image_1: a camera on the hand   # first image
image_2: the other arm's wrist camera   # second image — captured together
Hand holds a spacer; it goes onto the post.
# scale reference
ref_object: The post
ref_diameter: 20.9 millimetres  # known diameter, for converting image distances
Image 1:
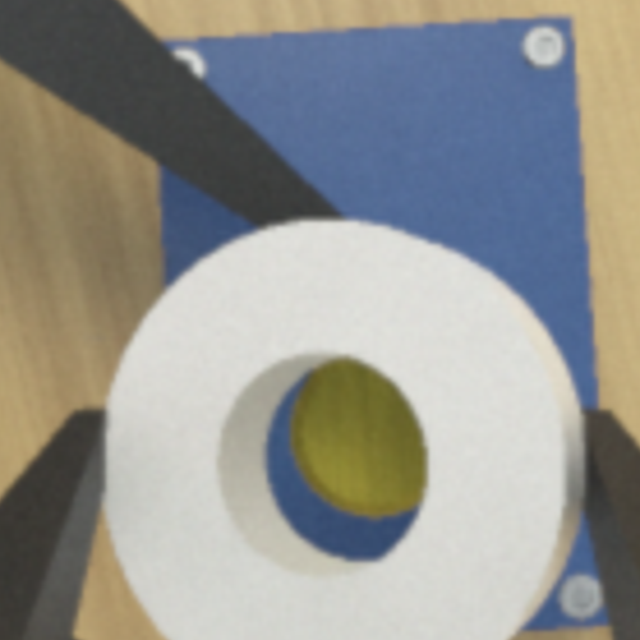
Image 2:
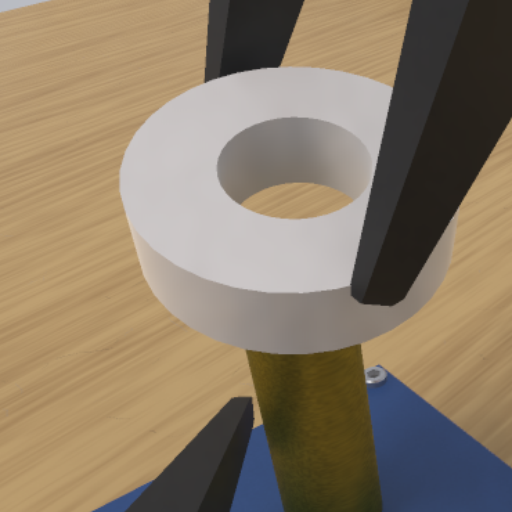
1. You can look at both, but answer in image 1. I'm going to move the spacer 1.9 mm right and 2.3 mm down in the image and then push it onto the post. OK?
Not yet. That move goes the wrong way. Swing the spacer's back end 18° right and 3° down in the image, pivoting on its leading end. Shift the spacer 1.9 mm right and 2.3 mm up in the image. Then slide it straight on.
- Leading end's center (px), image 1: (360, 457)
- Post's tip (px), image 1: (375, 432)
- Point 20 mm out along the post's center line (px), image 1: (379, 446)
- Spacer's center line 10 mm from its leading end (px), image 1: (332, 462)
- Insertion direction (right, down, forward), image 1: [0.00, 0.04, 1.00]
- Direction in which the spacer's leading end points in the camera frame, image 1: [0.32, 0.08, 0.95]
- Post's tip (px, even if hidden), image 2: (290, 274)
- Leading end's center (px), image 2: (299, 230)
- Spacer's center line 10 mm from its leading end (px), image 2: (296, 185)
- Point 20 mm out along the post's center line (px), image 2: (270, 167)
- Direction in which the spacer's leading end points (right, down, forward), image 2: [-0.07, 0.63, 0.78]
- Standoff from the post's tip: 8.5 mm
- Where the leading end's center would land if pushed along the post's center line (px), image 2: (306, 273)
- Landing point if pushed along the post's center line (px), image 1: (359, 451)
